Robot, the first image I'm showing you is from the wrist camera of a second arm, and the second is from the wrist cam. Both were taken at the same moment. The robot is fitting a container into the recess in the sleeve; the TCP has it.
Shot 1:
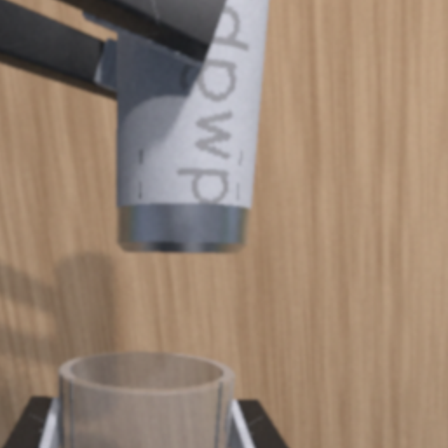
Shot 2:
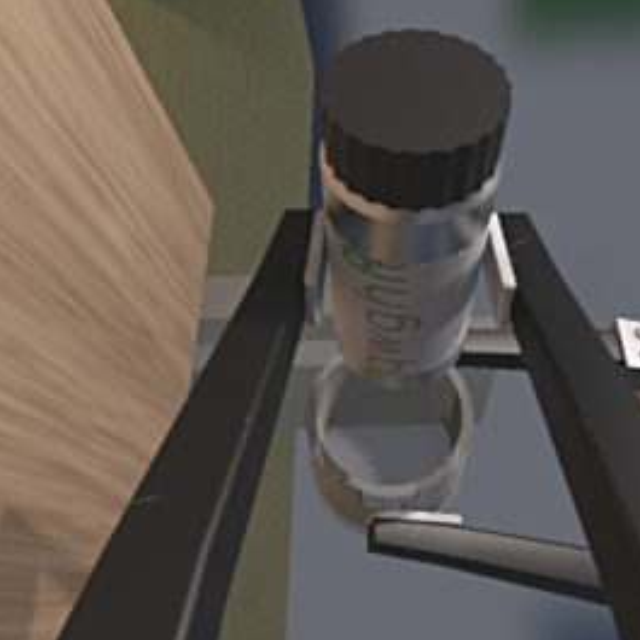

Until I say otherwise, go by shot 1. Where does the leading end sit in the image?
(180, 253)

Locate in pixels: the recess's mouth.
(146, 368)

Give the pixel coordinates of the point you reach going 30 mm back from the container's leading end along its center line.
(187, 103)

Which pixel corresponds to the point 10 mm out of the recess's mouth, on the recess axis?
(147, 328)

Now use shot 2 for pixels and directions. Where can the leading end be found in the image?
(399, 333)

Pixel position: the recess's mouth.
(389, 410)

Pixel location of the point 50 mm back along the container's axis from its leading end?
(408, 191)

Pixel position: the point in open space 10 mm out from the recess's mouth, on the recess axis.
(390, 394)

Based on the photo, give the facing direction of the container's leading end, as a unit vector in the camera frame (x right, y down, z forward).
[-0.01, 0.63, 0.78]

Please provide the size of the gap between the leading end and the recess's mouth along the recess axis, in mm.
27.7 mm

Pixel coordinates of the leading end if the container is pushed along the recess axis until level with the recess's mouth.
(396, 384)

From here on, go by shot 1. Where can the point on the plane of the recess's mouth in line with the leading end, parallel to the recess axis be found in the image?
(175, 370)
